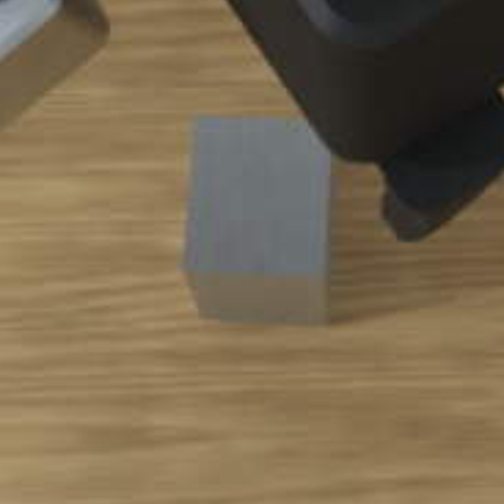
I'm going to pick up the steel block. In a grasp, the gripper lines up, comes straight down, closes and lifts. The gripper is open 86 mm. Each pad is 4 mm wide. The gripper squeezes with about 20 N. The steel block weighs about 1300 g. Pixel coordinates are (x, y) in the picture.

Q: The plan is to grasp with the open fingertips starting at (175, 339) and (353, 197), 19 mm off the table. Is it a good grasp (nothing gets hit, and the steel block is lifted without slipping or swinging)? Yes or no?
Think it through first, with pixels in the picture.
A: Way in: clear.
The fingers overlap it by 41 mm from their tips.
They meet a corner or a slope.
That's too steep for friction to hold.
Answer: No
